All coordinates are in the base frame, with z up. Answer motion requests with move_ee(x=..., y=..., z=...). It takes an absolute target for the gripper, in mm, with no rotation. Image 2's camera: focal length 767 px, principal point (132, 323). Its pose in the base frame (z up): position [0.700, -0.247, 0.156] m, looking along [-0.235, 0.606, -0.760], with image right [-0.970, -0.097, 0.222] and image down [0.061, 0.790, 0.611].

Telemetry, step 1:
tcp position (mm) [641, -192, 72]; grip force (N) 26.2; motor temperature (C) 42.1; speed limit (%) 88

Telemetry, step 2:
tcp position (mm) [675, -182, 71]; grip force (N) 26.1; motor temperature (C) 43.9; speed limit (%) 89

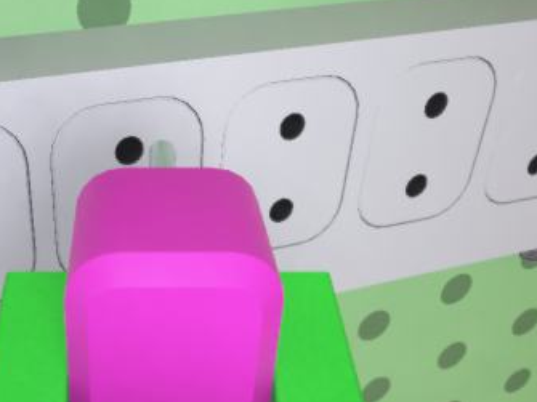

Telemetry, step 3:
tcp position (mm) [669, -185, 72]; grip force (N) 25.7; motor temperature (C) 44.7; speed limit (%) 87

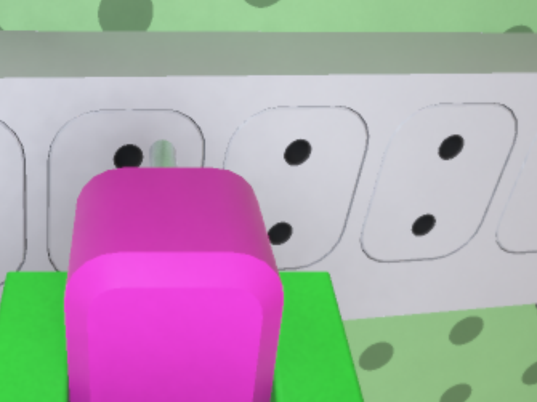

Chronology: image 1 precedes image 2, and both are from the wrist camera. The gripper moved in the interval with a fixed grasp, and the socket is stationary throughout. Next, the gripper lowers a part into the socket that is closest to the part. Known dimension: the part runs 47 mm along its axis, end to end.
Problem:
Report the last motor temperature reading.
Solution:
44.7 C
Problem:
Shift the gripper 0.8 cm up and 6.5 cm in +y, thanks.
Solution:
move_ee(x=669, y=-120, z=80)
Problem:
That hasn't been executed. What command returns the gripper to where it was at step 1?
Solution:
move_ee(x=641, y=-192, z=72)
